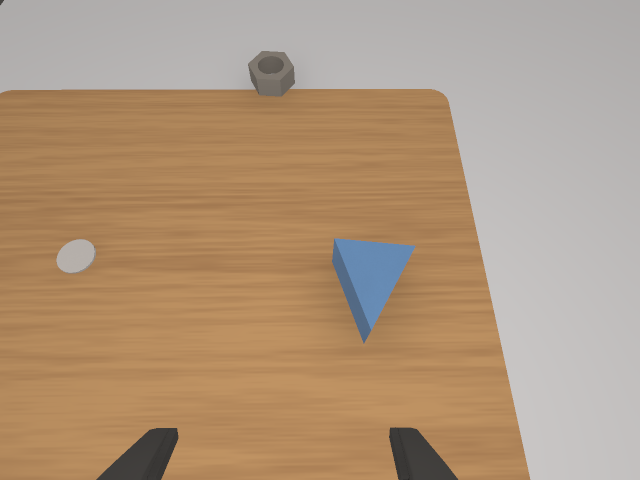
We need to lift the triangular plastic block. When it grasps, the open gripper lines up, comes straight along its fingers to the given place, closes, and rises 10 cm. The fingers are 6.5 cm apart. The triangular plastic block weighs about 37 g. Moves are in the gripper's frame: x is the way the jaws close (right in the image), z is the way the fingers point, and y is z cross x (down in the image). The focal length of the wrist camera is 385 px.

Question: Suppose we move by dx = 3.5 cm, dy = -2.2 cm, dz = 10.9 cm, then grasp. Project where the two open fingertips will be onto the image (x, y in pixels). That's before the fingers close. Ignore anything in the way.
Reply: (303, 246) and (419, 246)

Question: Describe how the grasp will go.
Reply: The fingers miss it, and close on air.

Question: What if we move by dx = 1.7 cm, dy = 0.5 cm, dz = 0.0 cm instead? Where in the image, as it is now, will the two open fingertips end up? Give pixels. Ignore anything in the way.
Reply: (234, 444) and (442, 443)

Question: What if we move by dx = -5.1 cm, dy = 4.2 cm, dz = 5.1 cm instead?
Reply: (116, 417) and (255, 416)
